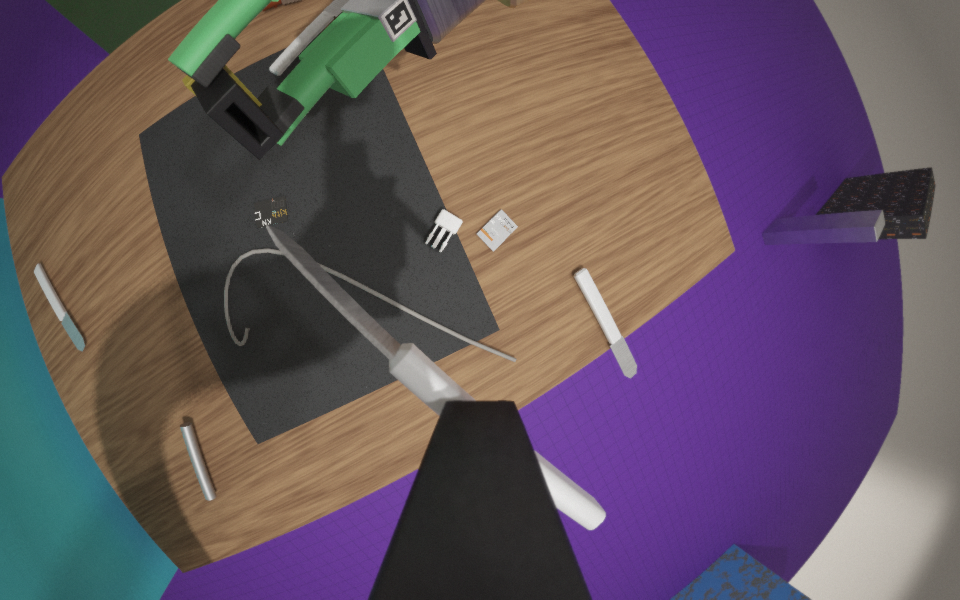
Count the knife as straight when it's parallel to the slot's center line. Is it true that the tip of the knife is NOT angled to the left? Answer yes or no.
no
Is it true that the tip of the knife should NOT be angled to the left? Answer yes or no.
yes
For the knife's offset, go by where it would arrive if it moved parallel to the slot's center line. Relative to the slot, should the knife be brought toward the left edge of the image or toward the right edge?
It should be brought toward the right edge.
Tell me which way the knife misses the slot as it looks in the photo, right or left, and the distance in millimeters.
Left, 12 millimeters
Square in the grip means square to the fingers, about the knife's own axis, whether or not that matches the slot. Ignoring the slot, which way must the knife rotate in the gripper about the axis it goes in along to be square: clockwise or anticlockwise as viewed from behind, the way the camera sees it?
clockwise
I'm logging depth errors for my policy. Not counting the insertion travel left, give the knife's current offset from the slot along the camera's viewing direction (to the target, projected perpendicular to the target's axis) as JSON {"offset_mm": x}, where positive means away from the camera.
{"offset_mm": 9}
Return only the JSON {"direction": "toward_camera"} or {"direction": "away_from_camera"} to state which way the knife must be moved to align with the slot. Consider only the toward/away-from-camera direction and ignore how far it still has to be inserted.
{"direction": "toward_camera"}
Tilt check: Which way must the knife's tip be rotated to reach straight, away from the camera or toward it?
The tip must be rotated 21° away from the camera.
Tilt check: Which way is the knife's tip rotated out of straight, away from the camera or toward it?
The tip is rotated 21° toward the camera.
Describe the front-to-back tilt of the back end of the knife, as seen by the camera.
Leaning away from the camera
